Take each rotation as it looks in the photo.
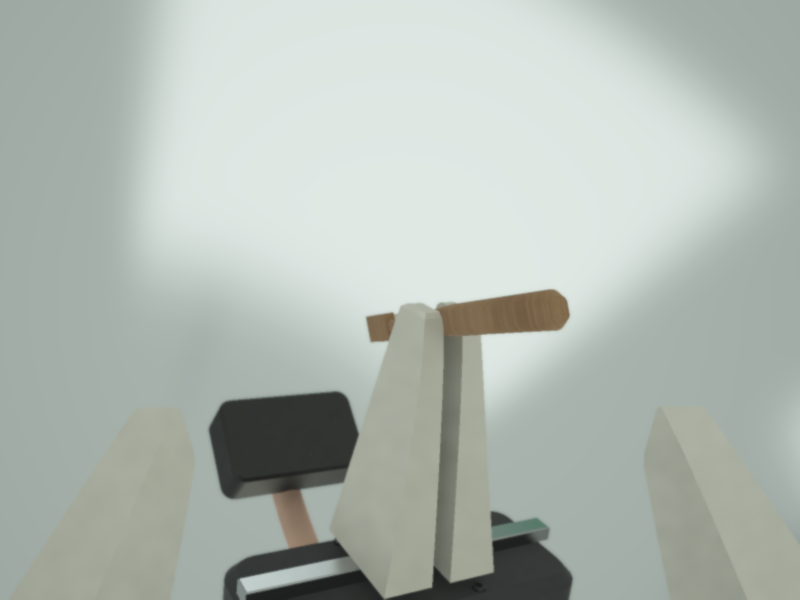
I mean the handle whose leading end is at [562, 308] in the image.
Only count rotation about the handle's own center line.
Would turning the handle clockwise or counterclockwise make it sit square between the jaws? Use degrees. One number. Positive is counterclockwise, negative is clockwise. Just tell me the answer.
-8
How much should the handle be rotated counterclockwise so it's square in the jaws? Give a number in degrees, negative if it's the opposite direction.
-8
